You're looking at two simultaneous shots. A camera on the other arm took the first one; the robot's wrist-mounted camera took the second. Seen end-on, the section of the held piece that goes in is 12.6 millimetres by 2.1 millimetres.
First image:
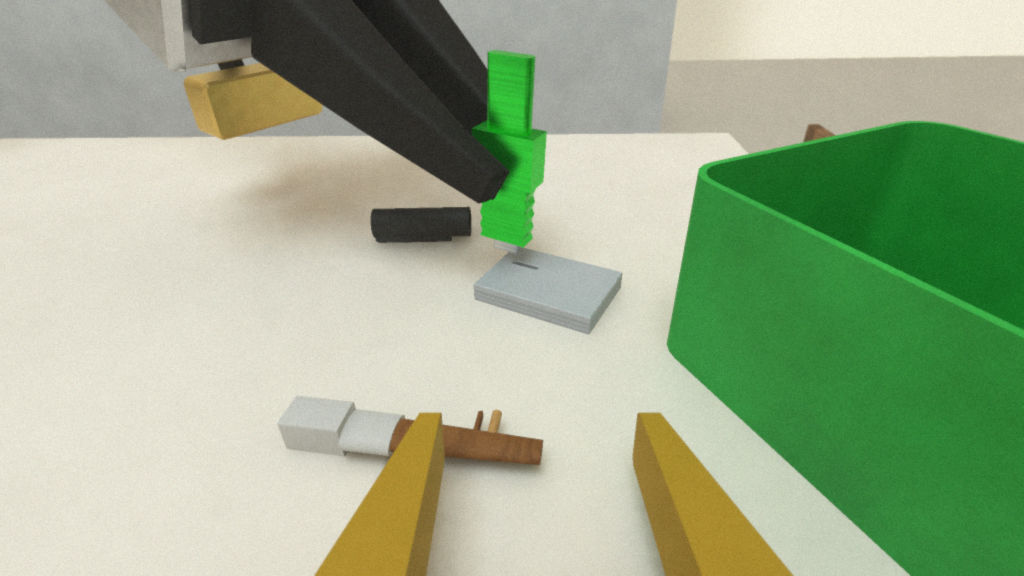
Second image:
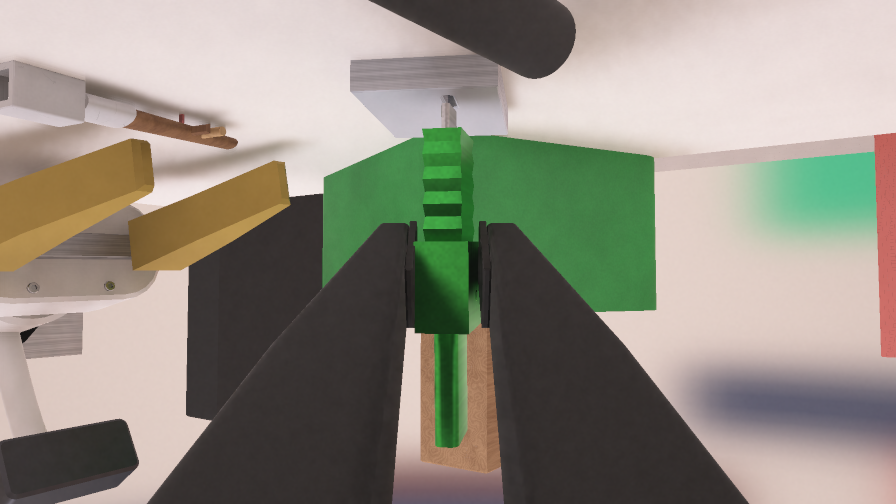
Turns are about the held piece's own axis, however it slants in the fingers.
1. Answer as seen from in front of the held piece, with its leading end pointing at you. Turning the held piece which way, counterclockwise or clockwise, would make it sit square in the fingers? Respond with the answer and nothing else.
counterclockwise
